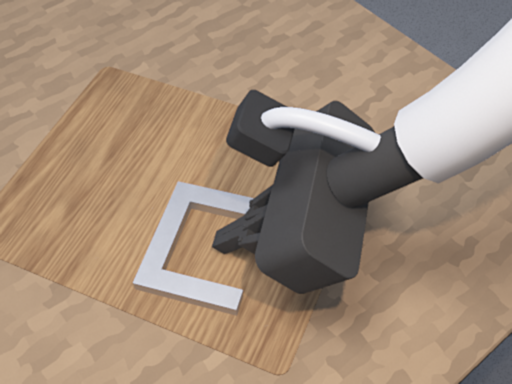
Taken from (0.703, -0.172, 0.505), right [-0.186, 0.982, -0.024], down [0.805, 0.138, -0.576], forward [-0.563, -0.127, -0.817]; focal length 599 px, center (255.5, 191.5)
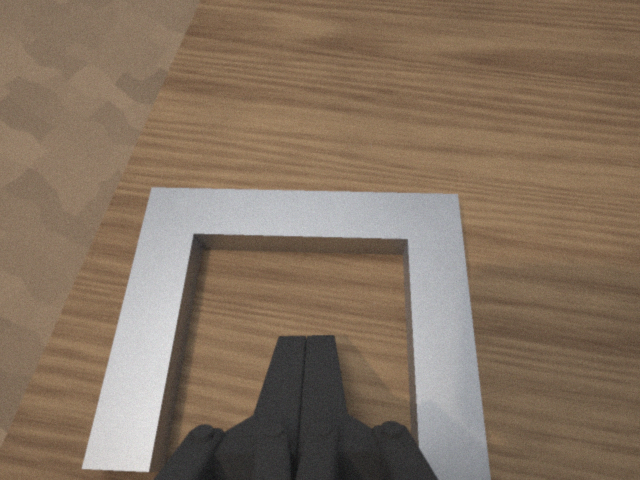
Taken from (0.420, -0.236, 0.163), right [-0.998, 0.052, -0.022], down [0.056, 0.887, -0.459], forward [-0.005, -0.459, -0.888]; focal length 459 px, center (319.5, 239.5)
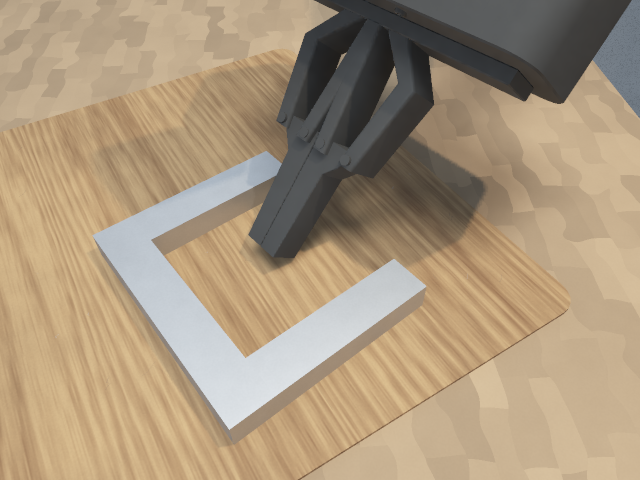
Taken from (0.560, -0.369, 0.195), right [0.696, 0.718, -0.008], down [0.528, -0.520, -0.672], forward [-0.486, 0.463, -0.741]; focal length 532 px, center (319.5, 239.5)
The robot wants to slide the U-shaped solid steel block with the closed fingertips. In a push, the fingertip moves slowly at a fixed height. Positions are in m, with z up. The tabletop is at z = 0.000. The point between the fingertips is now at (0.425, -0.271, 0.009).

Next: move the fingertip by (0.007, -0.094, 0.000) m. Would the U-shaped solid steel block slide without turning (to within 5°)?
Yes.
